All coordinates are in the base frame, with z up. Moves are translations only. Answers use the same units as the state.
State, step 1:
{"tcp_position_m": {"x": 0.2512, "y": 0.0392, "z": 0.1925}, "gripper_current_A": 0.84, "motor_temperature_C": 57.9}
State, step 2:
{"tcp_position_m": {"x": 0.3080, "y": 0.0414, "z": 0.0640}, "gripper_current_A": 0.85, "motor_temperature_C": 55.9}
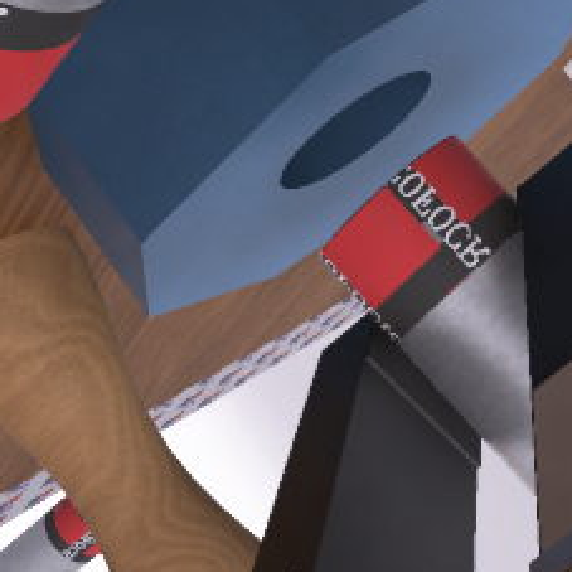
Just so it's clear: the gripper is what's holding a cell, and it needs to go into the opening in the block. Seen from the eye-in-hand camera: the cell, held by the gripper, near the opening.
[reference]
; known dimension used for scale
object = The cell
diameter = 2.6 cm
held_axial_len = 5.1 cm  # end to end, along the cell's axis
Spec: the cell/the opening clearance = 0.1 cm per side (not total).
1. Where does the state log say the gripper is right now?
{"x": 0.3080, "y": 0.0414, "z": 0.0640}

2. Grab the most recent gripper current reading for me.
0.85 A

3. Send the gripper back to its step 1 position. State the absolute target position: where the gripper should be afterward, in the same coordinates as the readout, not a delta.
{"x": 0.2512, "y": 0.0392, "z": 0.1925}
